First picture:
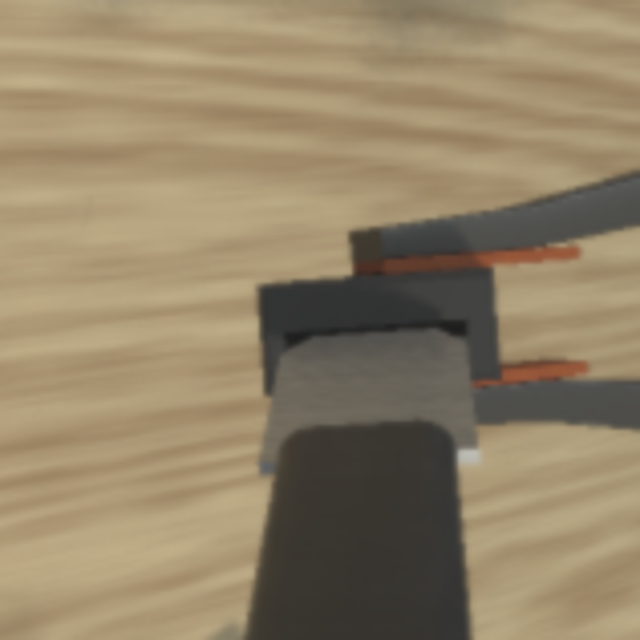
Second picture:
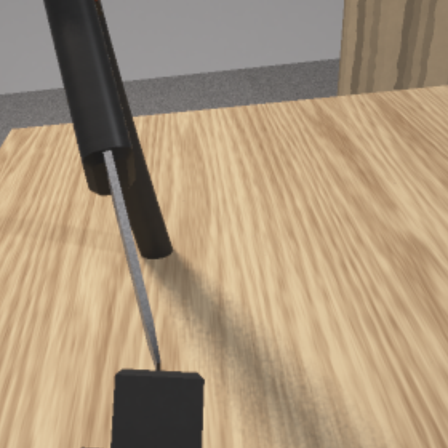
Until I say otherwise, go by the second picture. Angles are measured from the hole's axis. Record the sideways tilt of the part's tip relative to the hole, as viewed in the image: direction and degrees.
Right, 17°
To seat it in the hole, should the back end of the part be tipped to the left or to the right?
right
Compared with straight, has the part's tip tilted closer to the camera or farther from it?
Closer to the camera.
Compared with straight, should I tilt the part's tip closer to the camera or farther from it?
Farther from the camera.
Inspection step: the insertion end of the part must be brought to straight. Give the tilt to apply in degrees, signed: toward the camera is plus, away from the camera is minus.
-2°
